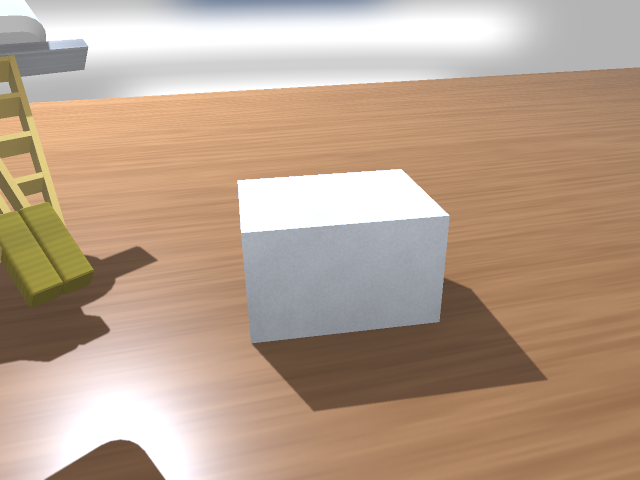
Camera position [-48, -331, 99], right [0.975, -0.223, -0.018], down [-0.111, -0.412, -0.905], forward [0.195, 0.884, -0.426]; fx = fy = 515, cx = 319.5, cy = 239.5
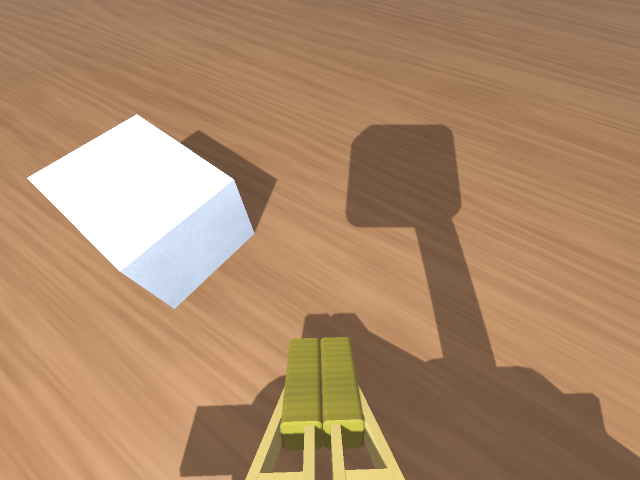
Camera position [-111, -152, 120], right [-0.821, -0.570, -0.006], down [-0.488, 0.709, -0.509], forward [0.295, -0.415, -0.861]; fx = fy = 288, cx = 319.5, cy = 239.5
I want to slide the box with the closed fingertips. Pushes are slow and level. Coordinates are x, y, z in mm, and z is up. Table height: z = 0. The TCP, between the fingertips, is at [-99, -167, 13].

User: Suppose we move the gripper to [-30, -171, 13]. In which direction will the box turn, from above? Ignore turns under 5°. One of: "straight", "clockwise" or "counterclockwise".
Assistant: straight

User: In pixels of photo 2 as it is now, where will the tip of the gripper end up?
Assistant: [195, 243]

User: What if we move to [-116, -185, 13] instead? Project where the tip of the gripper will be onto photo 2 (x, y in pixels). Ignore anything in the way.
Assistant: [385, 333]

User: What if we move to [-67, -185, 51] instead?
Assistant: [264, 206]
